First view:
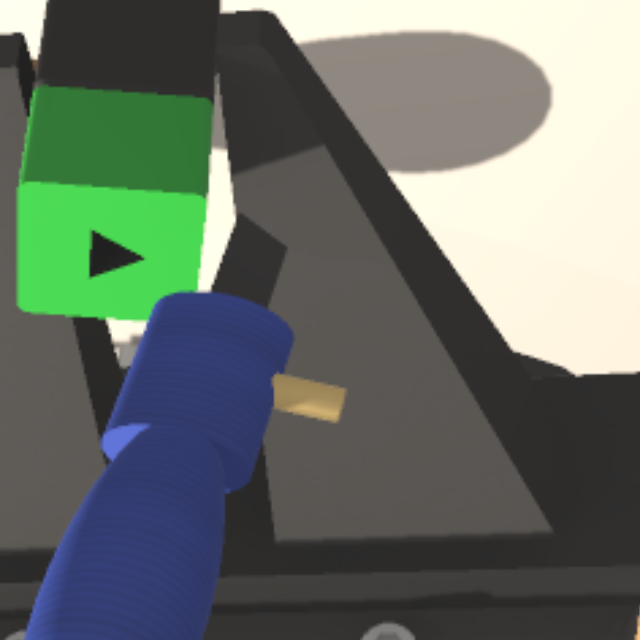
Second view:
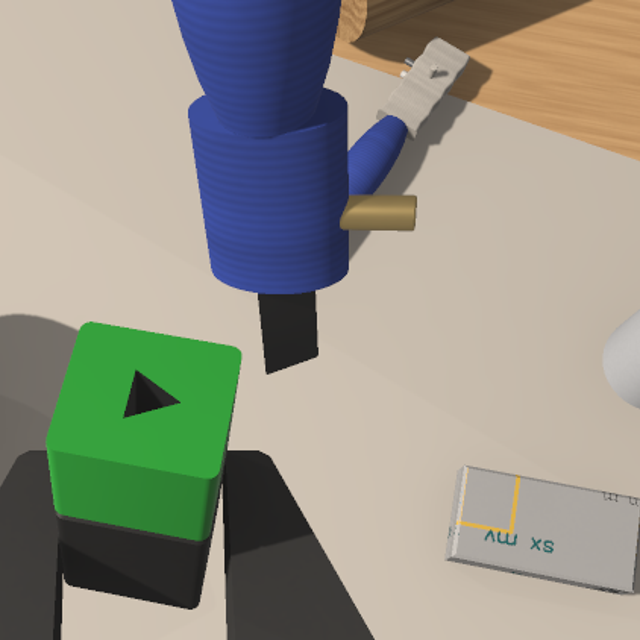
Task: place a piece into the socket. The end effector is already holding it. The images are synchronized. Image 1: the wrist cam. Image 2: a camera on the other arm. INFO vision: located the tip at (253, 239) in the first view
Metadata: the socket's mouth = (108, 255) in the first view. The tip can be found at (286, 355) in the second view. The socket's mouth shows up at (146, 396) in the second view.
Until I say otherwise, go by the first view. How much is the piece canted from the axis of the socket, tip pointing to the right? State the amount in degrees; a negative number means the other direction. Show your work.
Tip at (253, 239)
30 mm back along its center line: (134, 575)
If it were straight, that would be at (235, 612)
The difference has a component of 103.7 px to the left
At about 18.05 px/mm, that's 103.7 / 18.05 = 5.7 mm
Its rear end leans asin(5.7 / 30) = 11° that way, so its tip points to the right
Final answer: 11
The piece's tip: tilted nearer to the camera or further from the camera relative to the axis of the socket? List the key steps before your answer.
If it were straight, the piece would be seen about 42° from end-on
It's seen about 39° from end-on
Its rear end leans 42 - 39 = 3° nearer to the camera, so its tip points further from the camera
Final answer: Further
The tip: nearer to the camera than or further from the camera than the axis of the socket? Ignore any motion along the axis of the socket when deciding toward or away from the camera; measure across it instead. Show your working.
The first view: tip at (253, 239), socket at (108, 255)
The second view: tip at (286, 355), socket at (146, 396)
Let g be the gap along the axis, d the offset away from the first view's camera, and s the offset to the right in the first view
s ≈ 9.4 mm
In the first view it looks -2.0 mm out along the axis: 0.68 g + 0.73 d - 0.04 s = -2.0
In the second view it looks 3.2 mm out along the axis: 0.57 g - 0.81 d - 0.13 s = 3.2
Solving: g = 2.0 mm, d = -4.1 mm
Final answer: Nearer
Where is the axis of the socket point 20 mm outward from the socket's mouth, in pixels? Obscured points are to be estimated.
(83, 482)
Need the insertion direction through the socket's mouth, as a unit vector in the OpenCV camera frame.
[0.10, -0.83, 0.55]
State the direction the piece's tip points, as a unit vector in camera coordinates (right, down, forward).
[0.29, -0.76, 0.58]
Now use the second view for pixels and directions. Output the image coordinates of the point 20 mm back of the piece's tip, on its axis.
(267, 118)
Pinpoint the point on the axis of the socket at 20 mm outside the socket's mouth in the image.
(152, 192)
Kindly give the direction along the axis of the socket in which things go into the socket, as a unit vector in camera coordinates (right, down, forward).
[-0.01, 0.52, 0.85]
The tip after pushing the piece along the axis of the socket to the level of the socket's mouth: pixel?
(282, 372)
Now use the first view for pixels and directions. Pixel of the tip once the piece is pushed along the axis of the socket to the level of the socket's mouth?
(254, 218)
